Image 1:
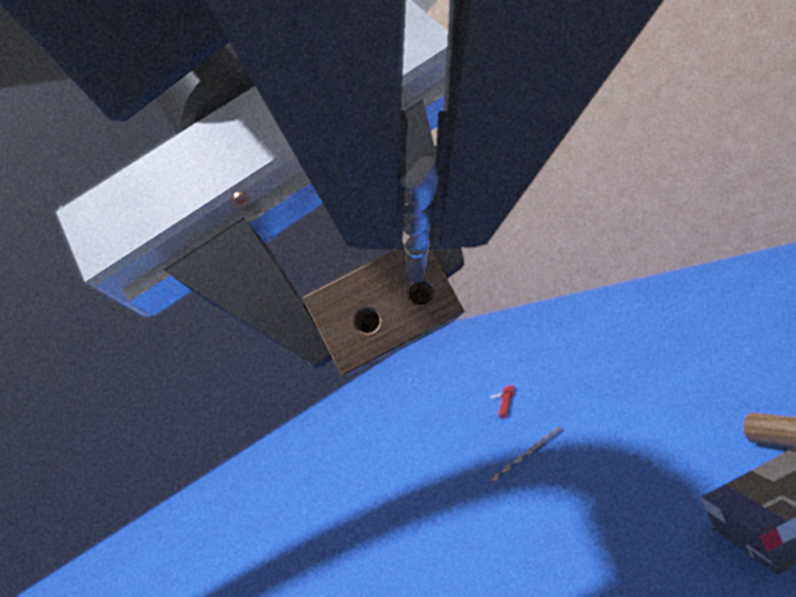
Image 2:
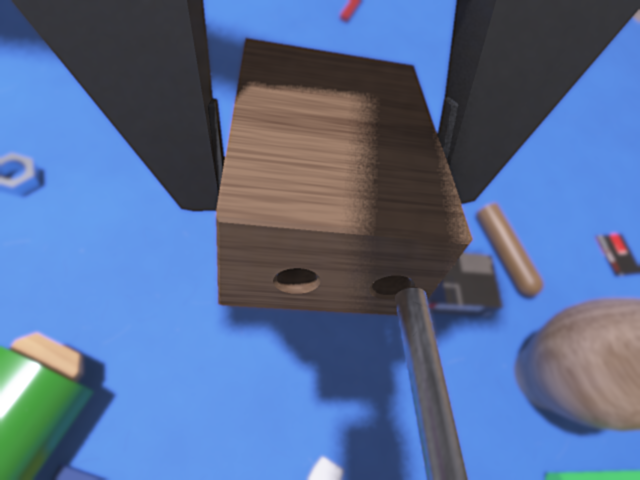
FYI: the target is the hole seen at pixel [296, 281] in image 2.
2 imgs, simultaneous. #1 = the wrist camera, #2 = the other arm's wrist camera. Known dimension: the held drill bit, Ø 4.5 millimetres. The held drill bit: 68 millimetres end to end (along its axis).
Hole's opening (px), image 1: (367, 320)
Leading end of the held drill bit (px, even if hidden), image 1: (415, 273)
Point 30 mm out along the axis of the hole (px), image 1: (353, 309)
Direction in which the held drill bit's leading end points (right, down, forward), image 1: [0.03, 0.12, 0.99]
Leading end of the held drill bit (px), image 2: (409, 293)
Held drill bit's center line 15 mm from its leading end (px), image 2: (430, 399)
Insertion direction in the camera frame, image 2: [-0.03, -0.79, 0.62]
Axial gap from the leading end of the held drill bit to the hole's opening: 3.5 mm
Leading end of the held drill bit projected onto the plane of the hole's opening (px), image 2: (405, 273)
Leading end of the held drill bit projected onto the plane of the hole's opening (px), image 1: (415, 276)

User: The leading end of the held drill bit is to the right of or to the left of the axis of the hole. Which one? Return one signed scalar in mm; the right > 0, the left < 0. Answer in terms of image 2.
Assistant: 16.5

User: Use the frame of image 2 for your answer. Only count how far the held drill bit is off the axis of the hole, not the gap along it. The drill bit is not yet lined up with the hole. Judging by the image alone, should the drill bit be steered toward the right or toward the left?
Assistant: Toward the left

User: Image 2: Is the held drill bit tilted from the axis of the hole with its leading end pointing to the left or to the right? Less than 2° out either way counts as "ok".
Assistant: ok

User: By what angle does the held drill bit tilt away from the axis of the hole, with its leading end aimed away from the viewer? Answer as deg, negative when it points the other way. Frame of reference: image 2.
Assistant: 0
